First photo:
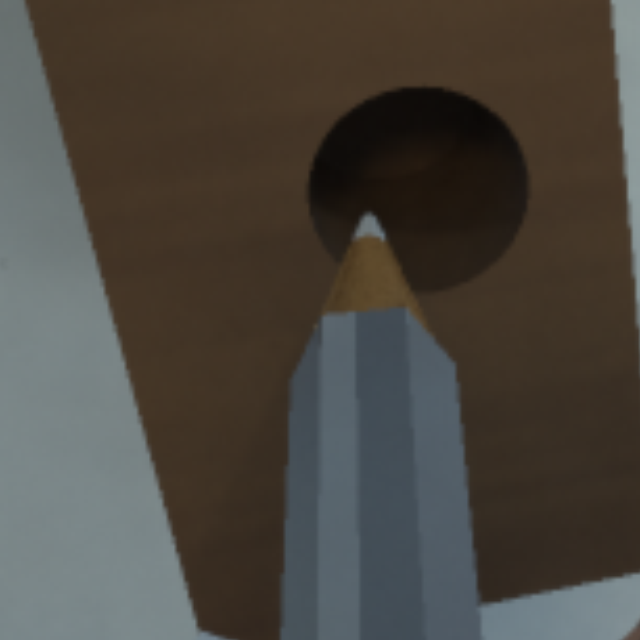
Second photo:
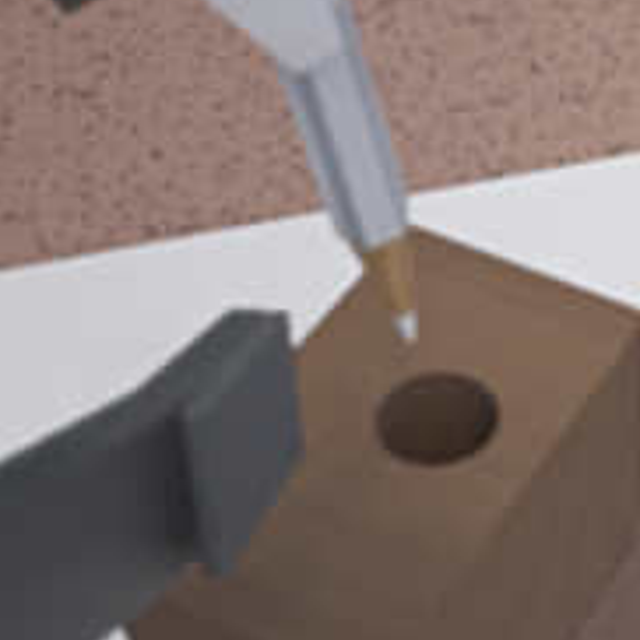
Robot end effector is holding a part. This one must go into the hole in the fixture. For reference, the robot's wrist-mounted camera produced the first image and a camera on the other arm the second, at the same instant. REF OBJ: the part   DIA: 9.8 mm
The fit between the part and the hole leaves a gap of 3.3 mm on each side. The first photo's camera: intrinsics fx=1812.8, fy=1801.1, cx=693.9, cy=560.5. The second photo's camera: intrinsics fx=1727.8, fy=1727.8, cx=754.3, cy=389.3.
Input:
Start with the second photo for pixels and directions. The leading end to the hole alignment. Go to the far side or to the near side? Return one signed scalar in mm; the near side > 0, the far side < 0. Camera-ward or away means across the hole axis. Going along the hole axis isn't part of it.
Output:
5.2
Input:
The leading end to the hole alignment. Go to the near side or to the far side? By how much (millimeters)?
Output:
5.2 mm to the near side
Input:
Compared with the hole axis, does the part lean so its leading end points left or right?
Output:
right
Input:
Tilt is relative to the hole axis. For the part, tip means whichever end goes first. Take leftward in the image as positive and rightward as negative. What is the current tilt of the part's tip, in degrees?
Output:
-7°
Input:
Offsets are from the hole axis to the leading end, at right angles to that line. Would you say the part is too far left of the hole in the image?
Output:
Yes
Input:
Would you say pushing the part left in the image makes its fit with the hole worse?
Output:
Yes
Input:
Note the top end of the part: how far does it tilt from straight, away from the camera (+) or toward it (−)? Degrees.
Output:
2°
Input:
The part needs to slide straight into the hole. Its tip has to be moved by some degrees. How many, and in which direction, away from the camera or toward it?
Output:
2 degrees, away from the camera.
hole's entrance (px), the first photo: [420, 193]
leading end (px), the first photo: [368, 220]
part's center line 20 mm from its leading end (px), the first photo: [373, 371]
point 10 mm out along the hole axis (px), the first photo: [440, 248]
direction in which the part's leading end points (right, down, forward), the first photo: [-0.15, -0.60, 0.78]
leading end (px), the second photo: [411, 338]
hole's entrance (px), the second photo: [437, 418]
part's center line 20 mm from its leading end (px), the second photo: [373, 222]
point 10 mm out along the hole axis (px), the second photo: [429, 366]
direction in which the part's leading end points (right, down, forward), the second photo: [0.08, 0.67, 0.74]
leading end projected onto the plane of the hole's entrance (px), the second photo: [419, 390]
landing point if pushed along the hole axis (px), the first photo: [351, 165]
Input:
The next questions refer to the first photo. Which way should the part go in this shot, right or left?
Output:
It should go right.
